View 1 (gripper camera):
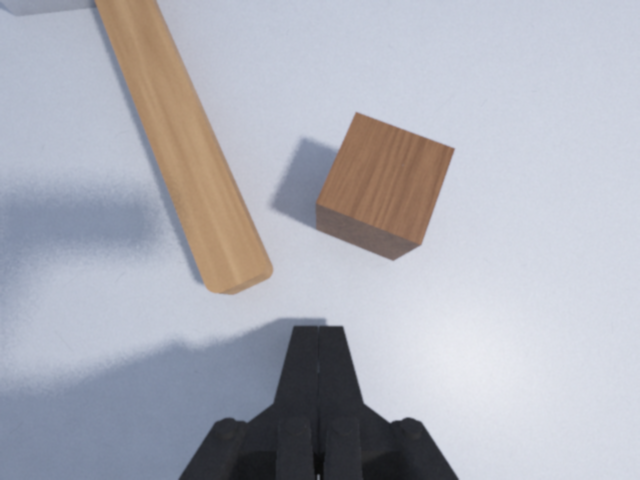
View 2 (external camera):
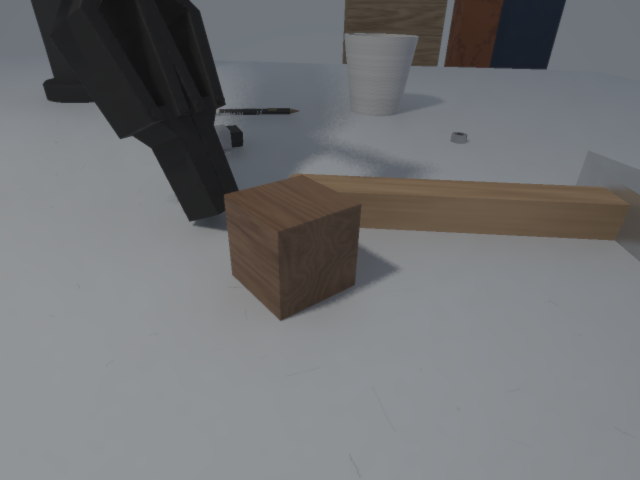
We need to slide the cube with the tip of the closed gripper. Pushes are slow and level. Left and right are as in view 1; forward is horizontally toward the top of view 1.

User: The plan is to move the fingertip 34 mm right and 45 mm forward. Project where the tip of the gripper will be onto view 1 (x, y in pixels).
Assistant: [398, 239]

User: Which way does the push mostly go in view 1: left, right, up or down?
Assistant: up

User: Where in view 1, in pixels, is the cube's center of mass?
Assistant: [376, 194]

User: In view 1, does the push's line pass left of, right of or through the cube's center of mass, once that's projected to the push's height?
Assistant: Right of it

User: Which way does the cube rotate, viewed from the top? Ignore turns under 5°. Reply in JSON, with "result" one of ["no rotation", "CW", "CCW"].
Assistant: {"result": "CCW"}

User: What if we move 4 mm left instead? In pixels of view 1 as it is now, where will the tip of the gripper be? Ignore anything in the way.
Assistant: [309, 352]

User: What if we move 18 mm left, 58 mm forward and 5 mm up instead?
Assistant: [275, 207]

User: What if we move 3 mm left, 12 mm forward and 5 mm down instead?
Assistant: [311, 319]

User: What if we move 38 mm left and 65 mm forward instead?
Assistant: [230, 196]
